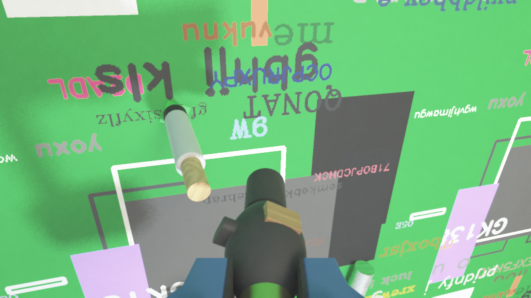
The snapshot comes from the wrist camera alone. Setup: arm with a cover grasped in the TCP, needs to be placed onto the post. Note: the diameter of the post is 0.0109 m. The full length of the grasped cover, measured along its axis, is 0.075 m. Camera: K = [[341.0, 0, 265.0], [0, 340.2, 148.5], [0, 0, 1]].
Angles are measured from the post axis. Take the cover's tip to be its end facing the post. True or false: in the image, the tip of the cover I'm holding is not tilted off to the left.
True
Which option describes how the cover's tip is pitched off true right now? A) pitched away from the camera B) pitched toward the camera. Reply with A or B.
A
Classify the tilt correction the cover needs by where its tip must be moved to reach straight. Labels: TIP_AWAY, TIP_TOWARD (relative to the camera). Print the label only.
TIP_TOWARD
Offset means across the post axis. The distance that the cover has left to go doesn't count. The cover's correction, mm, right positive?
-29 mm
